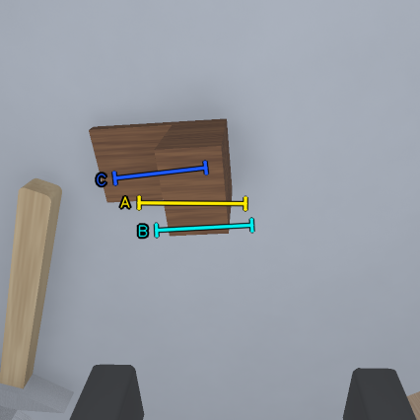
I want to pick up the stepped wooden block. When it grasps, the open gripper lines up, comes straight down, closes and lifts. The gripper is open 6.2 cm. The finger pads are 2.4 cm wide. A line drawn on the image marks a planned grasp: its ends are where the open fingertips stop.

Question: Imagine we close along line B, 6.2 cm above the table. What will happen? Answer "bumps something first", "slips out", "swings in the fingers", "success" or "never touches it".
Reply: success
